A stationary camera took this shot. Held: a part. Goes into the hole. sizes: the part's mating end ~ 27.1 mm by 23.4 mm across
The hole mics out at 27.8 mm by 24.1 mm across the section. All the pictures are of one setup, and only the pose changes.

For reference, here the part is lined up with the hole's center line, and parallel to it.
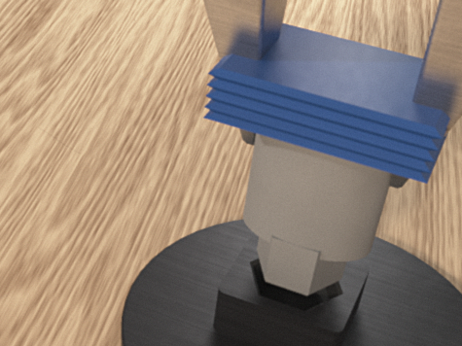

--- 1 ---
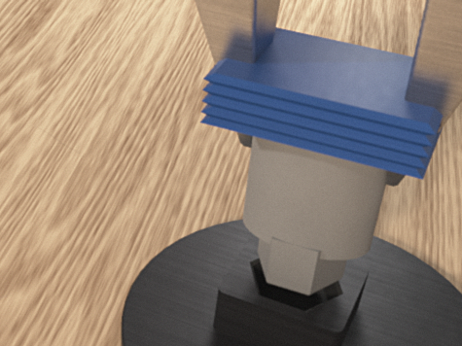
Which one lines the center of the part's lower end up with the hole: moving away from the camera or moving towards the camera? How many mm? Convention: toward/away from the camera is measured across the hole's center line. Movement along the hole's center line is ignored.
towards, 2.1 mm
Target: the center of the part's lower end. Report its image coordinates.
[299, 267]
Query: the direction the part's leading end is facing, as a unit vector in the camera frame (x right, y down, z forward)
[-0.04, 0.75, 0.66]

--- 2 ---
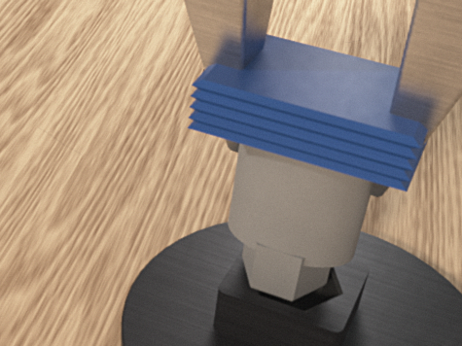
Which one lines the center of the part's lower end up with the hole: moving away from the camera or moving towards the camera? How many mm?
towards, 0.9 mm
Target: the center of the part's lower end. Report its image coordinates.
[282, 272]
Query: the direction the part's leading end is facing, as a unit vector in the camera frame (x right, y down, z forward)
[-0.07, 0.74, 0.67]

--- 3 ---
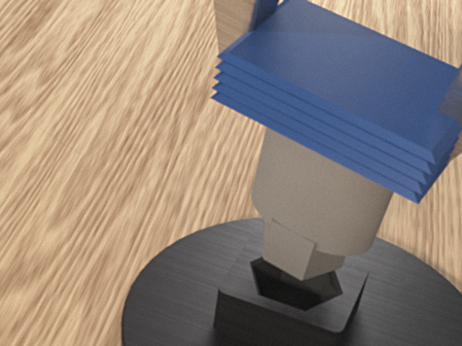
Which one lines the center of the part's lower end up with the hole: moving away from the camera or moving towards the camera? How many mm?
towards, 2.5 mm
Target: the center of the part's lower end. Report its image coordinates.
[301, 248]
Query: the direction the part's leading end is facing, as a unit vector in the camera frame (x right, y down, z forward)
[-0.09, 0.63, 0.78]

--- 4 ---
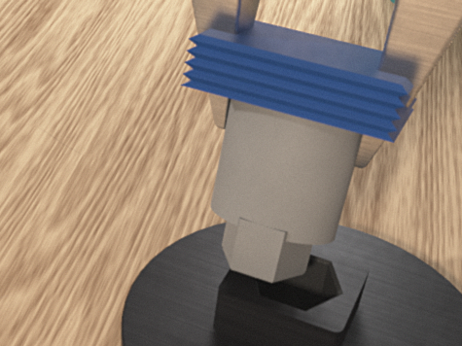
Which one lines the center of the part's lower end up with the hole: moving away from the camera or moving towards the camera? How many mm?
towards, 1.0 mm
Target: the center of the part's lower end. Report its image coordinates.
[262, 261]
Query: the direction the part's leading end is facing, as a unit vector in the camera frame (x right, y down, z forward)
[-0.15, 0.86, 0.49]

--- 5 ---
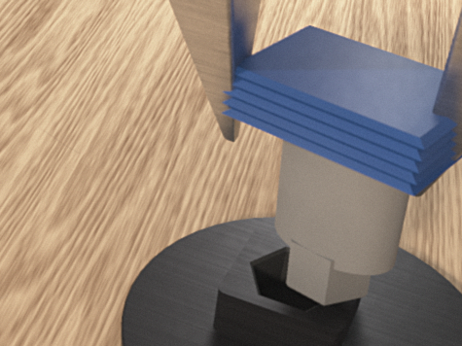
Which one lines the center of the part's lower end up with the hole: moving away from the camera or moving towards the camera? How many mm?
away, 1.3 mm
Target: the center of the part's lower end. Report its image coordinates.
[327, 277]
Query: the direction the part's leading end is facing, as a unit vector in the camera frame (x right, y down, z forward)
[0.00, 0.76, 0.65]

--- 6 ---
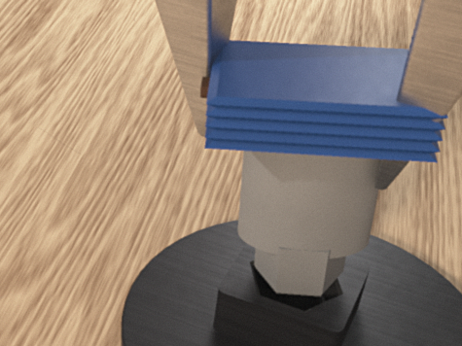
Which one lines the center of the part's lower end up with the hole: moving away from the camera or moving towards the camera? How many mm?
towards, 2.1 mm
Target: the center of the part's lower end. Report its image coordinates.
[298, 271]
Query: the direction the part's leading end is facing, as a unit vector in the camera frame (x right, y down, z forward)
[0.00, 0.76, 0.64]

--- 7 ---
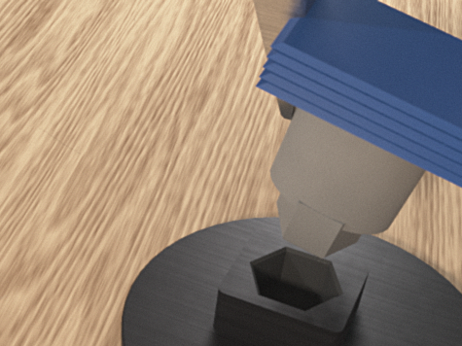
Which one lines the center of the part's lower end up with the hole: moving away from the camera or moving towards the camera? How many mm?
towards, 11.1 mm
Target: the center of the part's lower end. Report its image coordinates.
[314, 224]
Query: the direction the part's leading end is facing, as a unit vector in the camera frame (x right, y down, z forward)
[-0.20, 0.57, 0.80]
